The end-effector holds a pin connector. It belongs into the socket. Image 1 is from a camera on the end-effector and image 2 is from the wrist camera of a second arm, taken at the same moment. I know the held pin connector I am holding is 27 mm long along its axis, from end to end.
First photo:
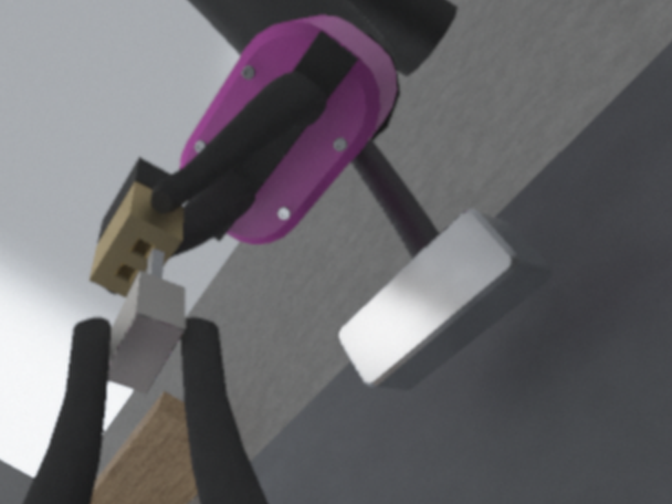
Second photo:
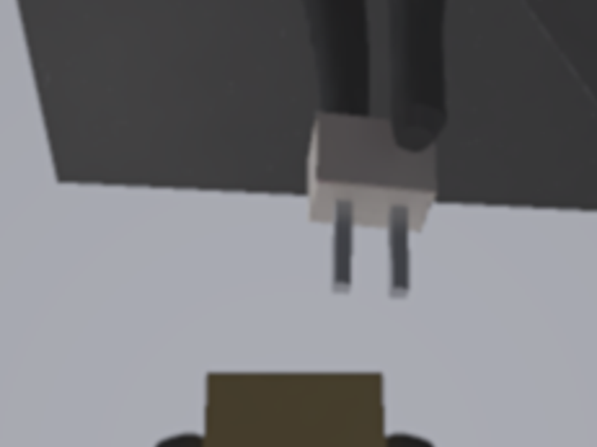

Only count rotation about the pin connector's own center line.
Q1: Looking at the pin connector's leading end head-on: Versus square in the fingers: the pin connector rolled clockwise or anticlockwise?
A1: Anticlockwise

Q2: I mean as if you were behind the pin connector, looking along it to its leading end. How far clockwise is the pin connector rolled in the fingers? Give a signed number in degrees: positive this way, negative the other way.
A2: 22.6
